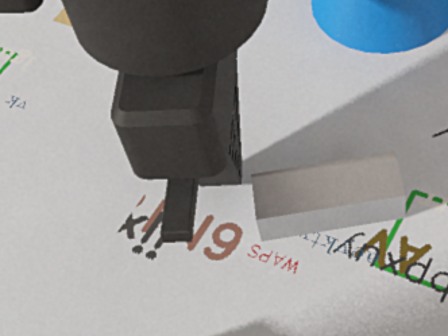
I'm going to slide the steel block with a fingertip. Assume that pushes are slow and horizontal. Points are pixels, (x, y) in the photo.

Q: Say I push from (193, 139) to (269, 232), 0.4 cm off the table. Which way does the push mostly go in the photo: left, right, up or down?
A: down

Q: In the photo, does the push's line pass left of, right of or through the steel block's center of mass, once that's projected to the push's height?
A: Left of it

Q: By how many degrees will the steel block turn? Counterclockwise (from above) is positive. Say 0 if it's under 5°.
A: 32
